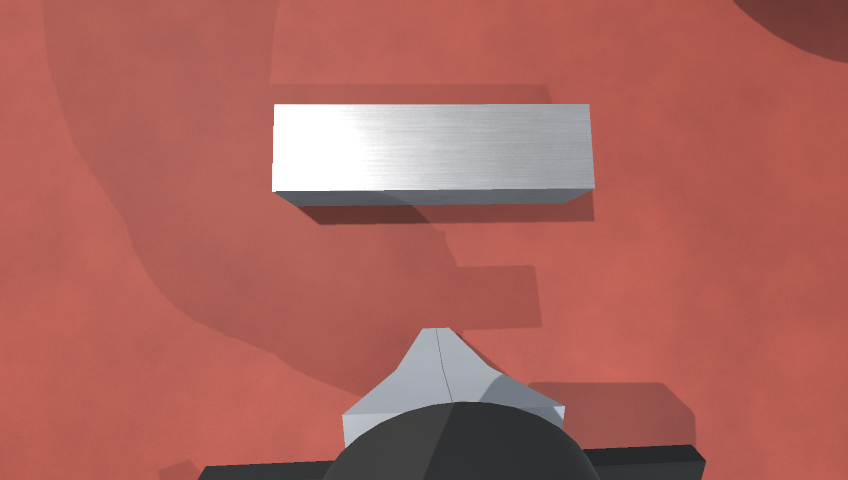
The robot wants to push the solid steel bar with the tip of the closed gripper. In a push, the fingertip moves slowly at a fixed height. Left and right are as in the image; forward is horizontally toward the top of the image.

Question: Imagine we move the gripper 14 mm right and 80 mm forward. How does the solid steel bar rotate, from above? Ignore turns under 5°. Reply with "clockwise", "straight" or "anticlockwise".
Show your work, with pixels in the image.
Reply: The push goes from (435, 344) to (464, 165).
In the image, it goes mostly up.
The center of mass is at (432, 158). Projected to the push's height, it's at (431, 163).
The push's line passes right of the center of mass.
Pushing up, right of the center of mass, turns it counterclockwise.
Answer: anticlockwise
